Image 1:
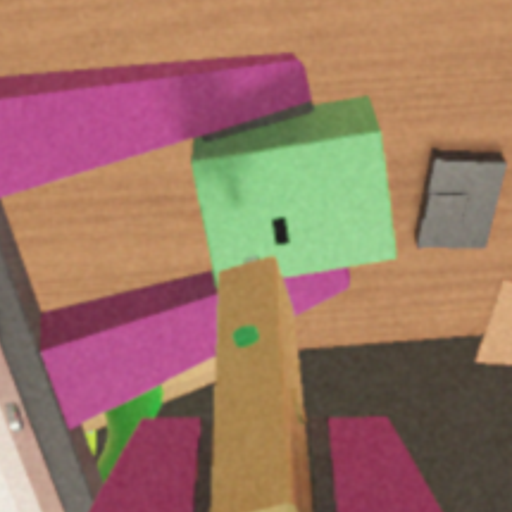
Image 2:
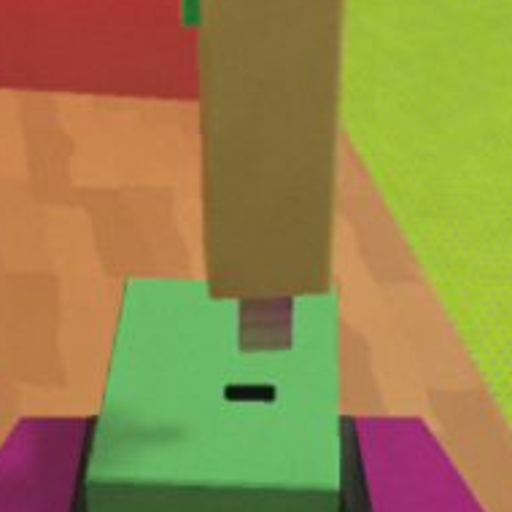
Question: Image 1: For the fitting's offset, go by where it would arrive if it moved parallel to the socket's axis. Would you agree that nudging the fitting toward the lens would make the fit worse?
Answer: No
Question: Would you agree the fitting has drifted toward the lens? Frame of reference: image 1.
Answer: No
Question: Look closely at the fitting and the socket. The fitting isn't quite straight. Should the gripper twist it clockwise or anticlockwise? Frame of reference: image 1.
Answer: clockwise
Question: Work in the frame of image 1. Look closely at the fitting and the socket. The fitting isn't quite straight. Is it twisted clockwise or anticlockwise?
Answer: anticlockwise
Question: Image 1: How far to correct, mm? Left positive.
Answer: -4.4 mm
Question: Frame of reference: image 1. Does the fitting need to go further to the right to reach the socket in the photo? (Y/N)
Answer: Y
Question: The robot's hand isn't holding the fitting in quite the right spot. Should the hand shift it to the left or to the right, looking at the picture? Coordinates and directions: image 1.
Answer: It should shift it to the right.
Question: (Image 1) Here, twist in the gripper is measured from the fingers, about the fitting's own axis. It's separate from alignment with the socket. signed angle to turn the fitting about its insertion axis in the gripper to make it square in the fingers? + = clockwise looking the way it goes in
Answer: +17°
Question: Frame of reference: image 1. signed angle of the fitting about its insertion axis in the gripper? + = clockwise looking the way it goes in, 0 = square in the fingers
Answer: -17°
